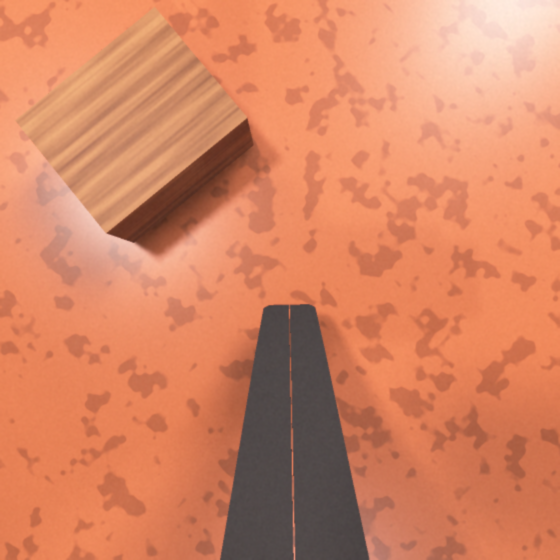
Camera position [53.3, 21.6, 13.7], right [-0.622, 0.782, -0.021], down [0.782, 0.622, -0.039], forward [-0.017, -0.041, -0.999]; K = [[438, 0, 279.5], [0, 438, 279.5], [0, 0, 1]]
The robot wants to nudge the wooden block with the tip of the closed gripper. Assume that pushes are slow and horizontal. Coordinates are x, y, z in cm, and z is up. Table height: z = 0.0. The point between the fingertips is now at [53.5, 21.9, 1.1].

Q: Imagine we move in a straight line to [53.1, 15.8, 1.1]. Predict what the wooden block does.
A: It slides, and turns clockwise by about 25° (seen from above).
